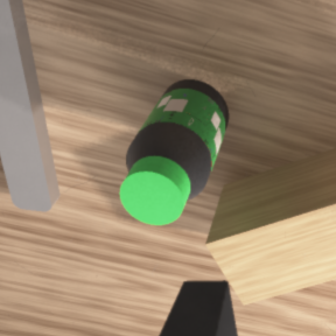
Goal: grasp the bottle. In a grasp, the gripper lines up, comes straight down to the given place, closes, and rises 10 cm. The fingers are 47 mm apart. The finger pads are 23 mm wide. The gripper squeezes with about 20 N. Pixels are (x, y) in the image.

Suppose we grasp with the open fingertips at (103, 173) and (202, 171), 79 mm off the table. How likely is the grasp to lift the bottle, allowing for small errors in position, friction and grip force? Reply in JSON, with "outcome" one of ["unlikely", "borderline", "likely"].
{"outcome": "likely"}
